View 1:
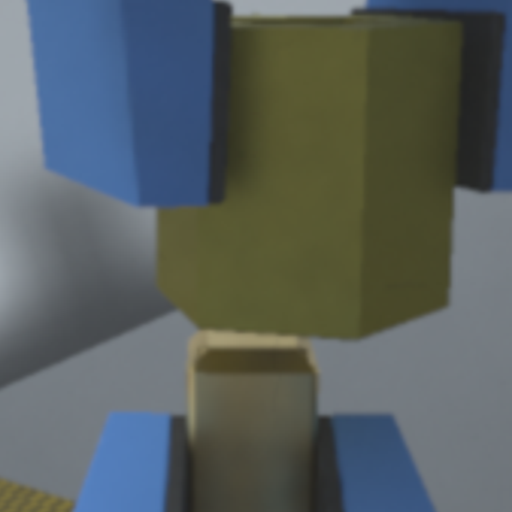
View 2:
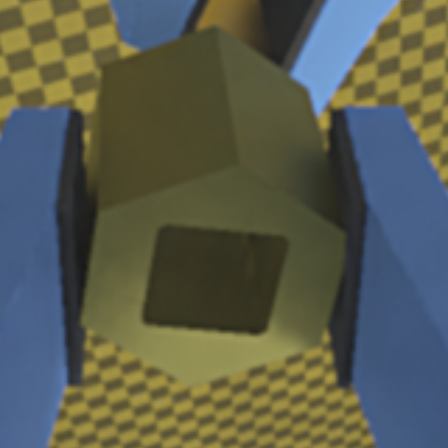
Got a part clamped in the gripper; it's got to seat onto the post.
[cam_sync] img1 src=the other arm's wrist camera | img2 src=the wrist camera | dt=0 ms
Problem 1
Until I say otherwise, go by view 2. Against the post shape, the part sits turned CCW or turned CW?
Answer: CCW

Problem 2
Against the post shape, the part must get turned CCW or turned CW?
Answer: CW

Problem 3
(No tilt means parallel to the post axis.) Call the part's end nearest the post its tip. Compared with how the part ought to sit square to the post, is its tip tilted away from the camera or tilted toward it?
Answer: Away from the camera

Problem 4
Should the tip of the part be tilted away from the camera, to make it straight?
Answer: No

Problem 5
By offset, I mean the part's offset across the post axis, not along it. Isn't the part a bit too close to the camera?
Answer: Yes

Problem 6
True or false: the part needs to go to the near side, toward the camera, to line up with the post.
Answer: False

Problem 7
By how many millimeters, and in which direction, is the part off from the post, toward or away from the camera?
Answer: 4.1 mm toward the camera

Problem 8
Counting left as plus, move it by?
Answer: -2.8 mm

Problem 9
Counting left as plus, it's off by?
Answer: 2.8 mm

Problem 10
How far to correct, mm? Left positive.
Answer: -2.8 mm
